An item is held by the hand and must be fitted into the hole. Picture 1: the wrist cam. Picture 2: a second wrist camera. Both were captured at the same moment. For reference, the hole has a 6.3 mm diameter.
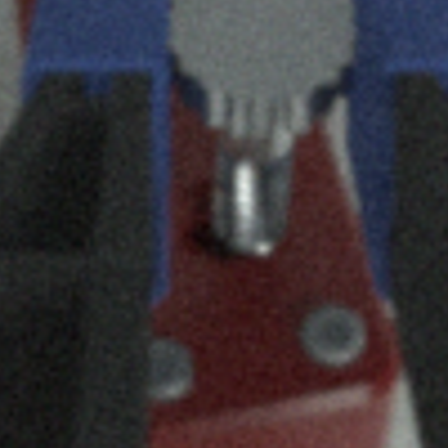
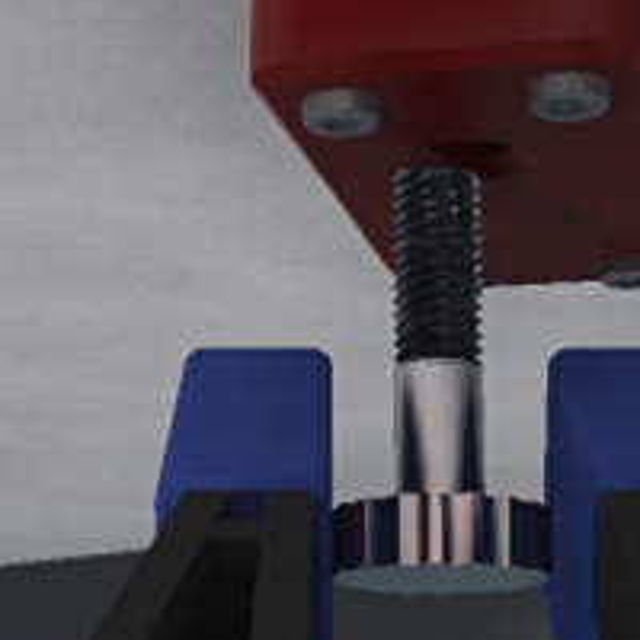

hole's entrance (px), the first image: (224, 219)
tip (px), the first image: (251, 223)
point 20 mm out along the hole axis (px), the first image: (228, 77)
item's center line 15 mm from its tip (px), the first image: (257, 119)
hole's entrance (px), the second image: (469, 161)
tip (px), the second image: (436, 176)
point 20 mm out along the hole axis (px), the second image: (473, 454)
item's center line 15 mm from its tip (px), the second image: (439, 396)
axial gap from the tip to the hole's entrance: 2 mm
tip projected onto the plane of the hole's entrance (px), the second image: (436, 154)
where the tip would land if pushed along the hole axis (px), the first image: (251, 233)

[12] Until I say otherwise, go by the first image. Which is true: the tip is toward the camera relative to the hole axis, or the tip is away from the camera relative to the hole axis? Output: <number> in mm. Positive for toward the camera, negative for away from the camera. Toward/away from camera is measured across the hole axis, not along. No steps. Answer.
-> +1

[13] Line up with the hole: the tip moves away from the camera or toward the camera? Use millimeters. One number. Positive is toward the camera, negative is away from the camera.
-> -1

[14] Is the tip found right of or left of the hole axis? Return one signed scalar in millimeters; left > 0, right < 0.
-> -2

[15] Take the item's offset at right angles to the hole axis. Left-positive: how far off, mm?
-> -2 mm

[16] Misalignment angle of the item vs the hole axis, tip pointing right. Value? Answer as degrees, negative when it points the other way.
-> +0.1
